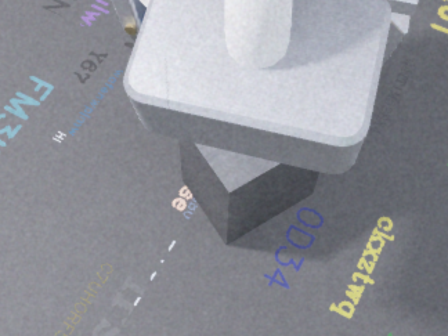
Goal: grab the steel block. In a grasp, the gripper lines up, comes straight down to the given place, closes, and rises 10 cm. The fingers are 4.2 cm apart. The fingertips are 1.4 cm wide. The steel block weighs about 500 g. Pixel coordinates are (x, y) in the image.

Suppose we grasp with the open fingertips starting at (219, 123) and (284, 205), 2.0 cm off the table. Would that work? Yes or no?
Yes
